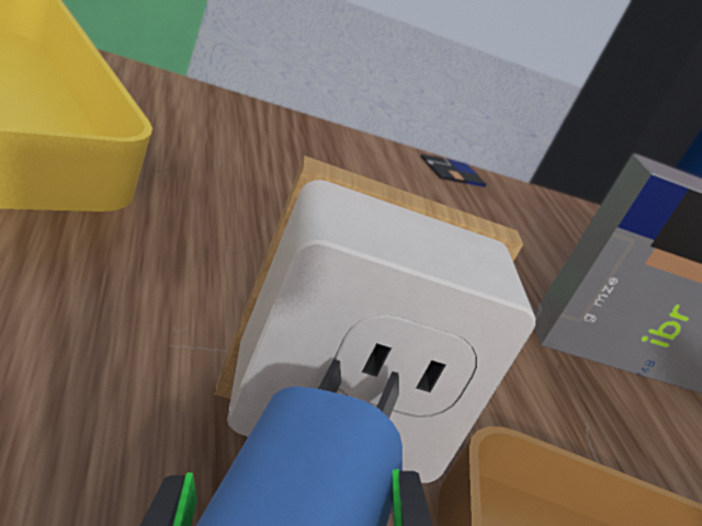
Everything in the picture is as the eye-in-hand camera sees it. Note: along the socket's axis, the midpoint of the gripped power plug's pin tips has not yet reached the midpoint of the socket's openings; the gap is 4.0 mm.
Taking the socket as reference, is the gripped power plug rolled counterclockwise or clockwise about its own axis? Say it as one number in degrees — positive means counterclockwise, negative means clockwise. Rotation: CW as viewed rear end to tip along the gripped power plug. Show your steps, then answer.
Across its tip, its midline runs from (334, 368) to (399, 382)
Matched to the socket, that would run from (336, 359) to (396, 391)
So it's rolled about 23° counterclockwise
Answer: 23

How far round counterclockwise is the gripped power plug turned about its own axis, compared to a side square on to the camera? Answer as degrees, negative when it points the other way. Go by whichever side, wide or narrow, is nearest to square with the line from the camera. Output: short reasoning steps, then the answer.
Across its tip, its midline runs from (334, 368) to (399, 382)
Square to the camera, that would run from (336, 360) to (397, 390)
So it's rolled about 19° counterclockwise
Answer: 19

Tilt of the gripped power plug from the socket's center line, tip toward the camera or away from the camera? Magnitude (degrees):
3° toward

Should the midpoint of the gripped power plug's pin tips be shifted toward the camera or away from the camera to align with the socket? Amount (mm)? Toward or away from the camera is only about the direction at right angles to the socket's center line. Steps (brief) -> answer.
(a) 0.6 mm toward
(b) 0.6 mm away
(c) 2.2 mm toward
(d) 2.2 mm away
Tip at (366, 375), socket at (403, 368)
Gap along the axis ≈ 4.0 mm
Pushed straight in, it lands at (366, 363)
Its miss has a component of 8.2 px toward the camera
Scale that way ≈ 3.69 px/mm
Offset = 8.2 / 3.69 = 2.2 mm
Answer: d

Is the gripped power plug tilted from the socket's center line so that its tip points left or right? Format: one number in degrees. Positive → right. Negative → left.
21

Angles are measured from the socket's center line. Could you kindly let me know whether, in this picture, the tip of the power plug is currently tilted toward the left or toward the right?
The tip is tilted toward the right.

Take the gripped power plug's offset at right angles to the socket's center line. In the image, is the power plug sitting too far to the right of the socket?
No

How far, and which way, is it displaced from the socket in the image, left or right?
7.9 mm left
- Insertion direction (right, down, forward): [-0.02, -0.51, 0.86]
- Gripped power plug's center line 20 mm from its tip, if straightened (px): (371, 444)
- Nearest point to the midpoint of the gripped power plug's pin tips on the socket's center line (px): (405, 380)
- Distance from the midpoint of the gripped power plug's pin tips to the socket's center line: 8.3 mm
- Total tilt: 21°
